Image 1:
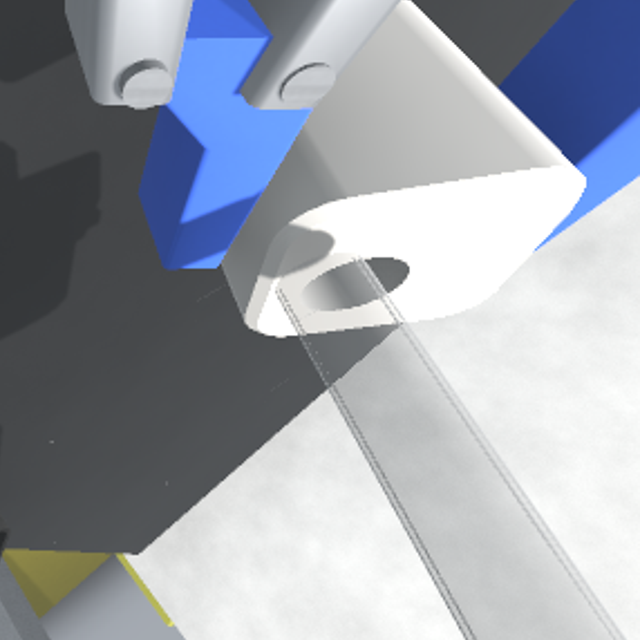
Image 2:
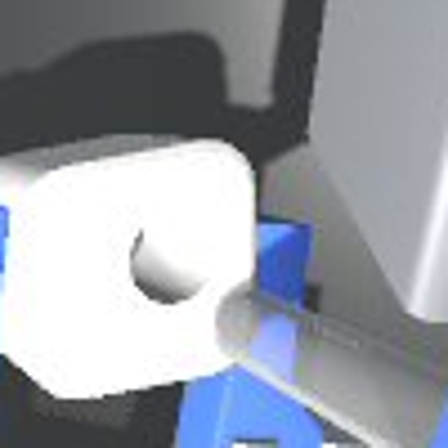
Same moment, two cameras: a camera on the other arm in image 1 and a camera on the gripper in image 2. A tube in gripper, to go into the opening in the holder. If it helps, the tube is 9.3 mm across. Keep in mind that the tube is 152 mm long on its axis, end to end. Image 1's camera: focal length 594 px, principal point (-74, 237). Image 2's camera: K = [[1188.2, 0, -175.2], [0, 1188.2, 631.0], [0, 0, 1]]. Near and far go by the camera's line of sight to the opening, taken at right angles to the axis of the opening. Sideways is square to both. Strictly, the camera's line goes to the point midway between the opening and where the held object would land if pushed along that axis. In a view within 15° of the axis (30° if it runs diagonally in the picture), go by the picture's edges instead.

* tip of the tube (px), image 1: (318, 277)
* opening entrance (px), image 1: (353, 285)
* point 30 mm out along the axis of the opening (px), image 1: (499, 546)
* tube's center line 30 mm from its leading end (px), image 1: (504, 579)
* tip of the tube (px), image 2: (249, 326)
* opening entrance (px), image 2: (174, 256)
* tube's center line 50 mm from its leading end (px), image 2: (432, 422)
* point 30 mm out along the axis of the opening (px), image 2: (273, 289)
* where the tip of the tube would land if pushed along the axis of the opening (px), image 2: (236, 321)
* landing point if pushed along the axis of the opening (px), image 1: (303, 249)
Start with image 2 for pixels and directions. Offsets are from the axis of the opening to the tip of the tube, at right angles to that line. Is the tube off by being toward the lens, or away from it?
Away from the lens, 12.0 mm.
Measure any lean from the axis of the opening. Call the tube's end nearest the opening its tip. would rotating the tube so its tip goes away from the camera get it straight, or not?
no
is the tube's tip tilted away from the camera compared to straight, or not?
yes
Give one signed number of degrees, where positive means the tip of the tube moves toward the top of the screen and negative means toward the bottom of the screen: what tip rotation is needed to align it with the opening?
-2
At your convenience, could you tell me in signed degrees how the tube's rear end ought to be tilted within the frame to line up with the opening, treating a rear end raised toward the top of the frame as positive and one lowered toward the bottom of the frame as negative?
+2°
